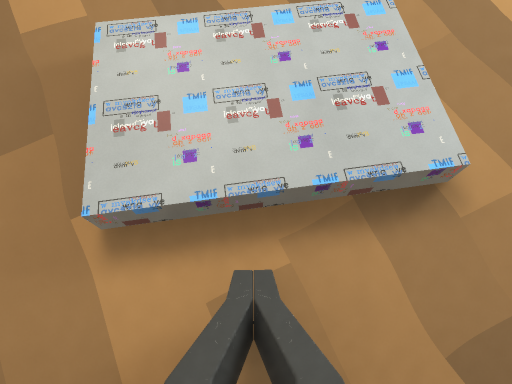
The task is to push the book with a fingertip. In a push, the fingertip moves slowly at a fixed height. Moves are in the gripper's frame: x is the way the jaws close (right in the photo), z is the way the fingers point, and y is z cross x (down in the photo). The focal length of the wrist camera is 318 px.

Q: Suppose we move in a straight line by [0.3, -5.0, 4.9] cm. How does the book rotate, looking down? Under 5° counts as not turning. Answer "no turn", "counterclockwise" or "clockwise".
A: no turn
